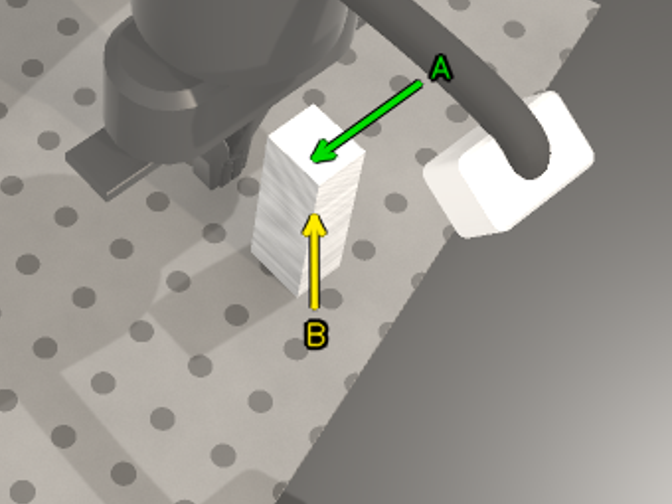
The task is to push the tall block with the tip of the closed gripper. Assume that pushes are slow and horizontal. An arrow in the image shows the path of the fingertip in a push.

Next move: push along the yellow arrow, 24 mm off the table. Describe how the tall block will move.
It slides, and turns counterclockwise by about 40° (seen from above).
